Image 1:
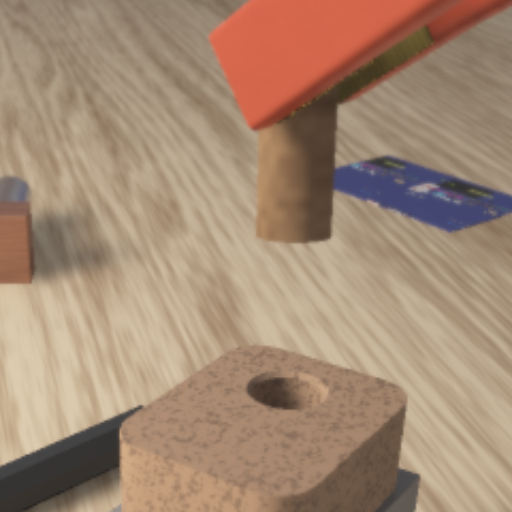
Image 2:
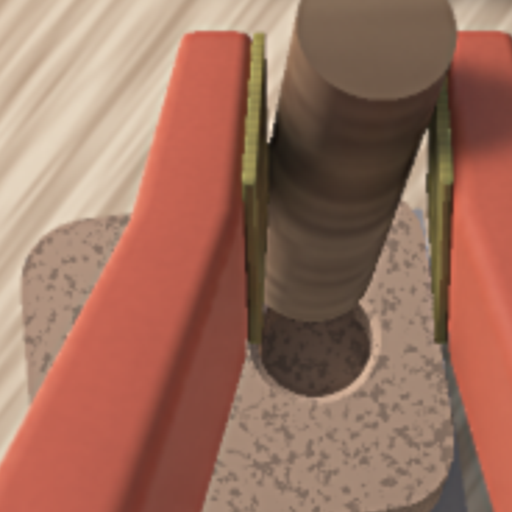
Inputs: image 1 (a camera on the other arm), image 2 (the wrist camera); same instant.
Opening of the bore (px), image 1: (287, 389)
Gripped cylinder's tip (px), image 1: (293, 236)
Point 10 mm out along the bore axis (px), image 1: (290, 338)
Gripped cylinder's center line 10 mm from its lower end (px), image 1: (295, 173)
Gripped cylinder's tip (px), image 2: (310, 261)
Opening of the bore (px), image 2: (315, 337)
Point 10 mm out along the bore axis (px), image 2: (313, 316)
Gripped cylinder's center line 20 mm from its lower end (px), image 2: (335, 172)
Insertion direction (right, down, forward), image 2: [0.00, 0.33, 0.94]
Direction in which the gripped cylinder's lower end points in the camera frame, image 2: [-0.13, 0.45, 0.88]
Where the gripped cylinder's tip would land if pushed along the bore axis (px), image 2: (314, 329)
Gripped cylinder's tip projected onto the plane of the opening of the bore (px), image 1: (283, 387)

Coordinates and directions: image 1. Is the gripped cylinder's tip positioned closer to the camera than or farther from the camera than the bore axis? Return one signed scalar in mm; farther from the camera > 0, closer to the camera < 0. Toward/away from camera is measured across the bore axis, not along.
0.5

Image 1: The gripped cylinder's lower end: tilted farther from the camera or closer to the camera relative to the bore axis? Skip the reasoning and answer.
Closer

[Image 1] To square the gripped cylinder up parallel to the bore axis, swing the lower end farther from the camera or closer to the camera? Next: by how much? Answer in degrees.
10 deg farther
